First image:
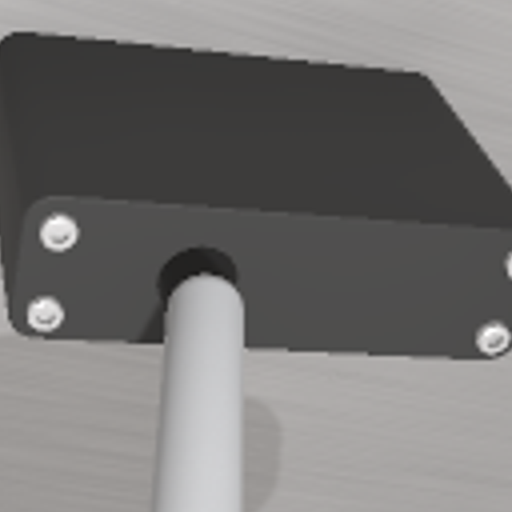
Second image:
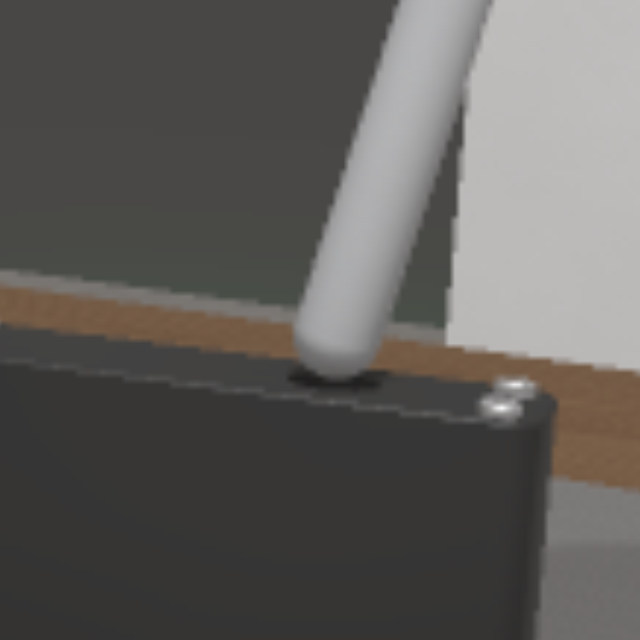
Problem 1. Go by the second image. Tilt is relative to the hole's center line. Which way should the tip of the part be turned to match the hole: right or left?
Right
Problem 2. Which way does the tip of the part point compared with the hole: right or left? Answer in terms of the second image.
Left
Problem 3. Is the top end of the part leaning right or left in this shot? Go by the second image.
Right.
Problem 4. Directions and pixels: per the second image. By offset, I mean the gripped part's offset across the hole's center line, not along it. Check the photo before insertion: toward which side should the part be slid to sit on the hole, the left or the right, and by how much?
The right, 1 mm
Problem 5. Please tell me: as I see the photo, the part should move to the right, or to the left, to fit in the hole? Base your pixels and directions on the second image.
To the right
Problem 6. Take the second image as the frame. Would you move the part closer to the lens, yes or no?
Yes
